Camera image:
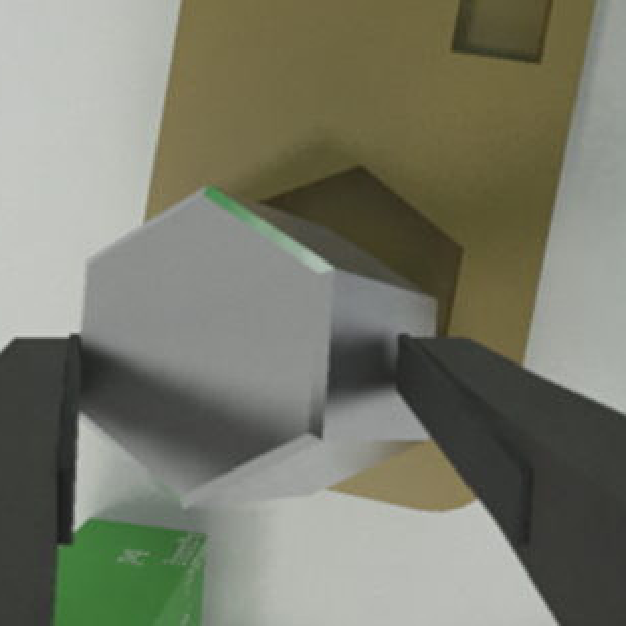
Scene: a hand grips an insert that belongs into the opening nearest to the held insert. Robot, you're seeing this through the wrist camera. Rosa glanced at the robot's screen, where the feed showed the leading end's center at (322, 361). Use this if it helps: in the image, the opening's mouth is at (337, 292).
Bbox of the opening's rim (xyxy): [219, 169, 461, 412]
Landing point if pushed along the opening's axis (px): (328, 349)
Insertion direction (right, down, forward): [0.25, -0.05, 0.97]
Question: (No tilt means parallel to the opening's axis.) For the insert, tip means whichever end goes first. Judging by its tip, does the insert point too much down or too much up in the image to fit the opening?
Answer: down
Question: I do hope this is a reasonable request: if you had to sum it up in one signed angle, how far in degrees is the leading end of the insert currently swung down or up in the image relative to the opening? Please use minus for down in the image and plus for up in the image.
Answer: -10°
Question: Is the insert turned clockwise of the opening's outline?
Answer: No.
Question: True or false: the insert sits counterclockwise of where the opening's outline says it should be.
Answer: True.
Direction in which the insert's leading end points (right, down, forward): [0.53, 0.13, 0.84]
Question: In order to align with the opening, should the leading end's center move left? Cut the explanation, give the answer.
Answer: No
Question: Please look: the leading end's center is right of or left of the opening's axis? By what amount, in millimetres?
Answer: Left, 1.2 mm
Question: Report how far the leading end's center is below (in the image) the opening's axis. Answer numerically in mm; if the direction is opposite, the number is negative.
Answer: +8.5
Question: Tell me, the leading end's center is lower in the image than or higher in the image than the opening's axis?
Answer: Lower
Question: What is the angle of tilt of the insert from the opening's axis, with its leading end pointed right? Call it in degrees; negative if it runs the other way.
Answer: +18
